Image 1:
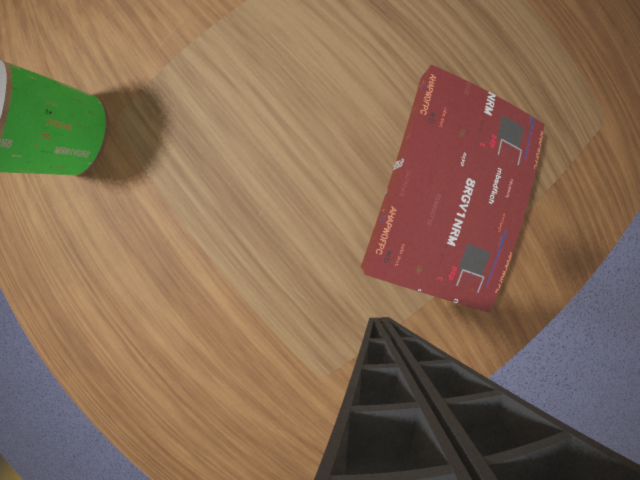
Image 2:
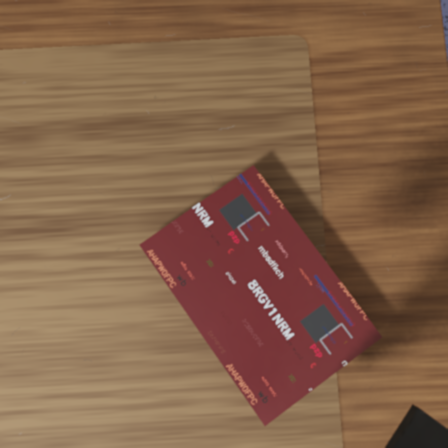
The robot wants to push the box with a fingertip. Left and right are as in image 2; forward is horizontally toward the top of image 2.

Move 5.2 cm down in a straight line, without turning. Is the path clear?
Yes
